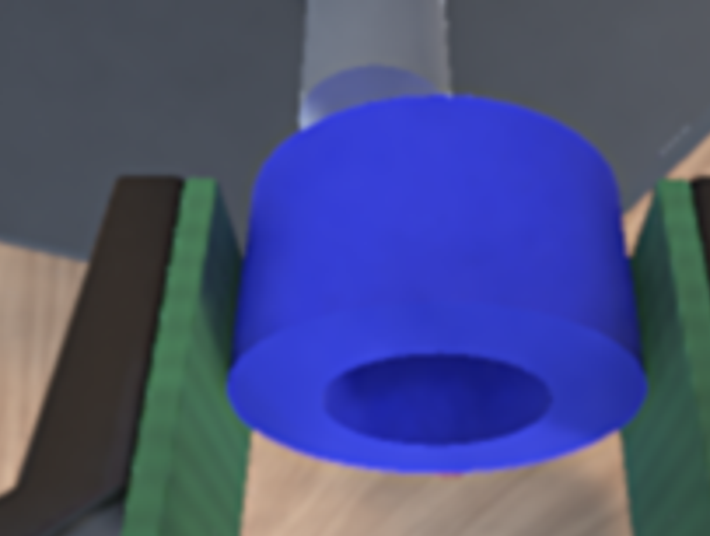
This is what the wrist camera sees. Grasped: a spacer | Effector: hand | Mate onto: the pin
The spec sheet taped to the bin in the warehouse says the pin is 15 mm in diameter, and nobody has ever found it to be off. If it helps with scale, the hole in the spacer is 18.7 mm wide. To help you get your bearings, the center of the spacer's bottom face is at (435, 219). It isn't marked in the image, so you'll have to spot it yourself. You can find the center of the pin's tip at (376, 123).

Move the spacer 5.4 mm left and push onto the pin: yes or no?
No. Swing the spacer's tail end 2 deg right and 4 deg to the near side, pivoting on its leading end. Then make that move, and slide it straight on.
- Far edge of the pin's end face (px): (379, 174)
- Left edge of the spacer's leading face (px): (254, 218)
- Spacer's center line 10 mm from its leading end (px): (436, 314)
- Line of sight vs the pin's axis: 45 deg
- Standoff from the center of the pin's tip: 11.7 mm
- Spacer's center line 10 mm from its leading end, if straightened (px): (440, 310)
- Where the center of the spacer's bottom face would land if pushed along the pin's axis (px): (431, 128)
